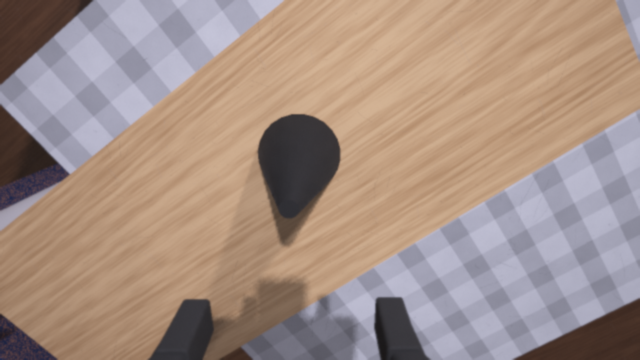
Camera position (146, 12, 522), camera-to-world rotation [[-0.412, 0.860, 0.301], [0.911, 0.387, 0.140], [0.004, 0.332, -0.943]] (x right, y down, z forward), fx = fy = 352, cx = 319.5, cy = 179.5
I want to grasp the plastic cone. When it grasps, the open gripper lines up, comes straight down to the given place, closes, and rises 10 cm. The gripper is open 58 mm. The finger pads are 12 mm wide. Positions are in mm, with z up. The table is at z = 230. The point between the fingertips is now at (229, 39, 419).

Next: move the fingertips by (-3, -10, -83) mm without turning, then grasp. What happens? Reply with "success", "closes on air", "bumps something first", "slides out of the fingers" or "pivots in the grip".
success

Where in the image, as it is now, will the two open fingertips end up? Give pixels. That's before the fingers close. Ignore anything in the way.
(237, 205) and (338, 204)
